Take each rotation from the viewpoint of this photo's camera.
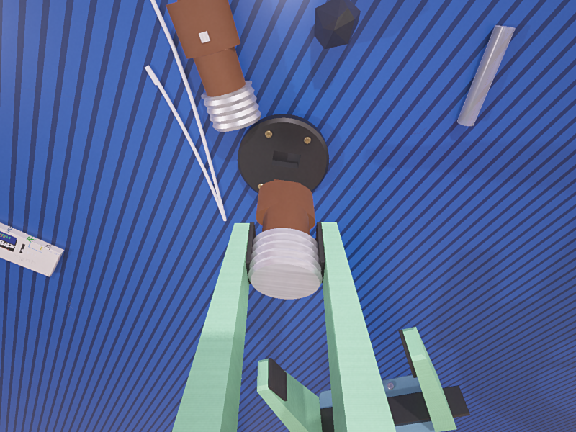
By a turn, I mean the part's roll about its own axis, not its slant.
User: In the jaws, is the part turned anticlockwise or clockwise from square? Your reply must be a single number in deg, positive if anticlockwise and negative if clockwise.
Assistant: -10
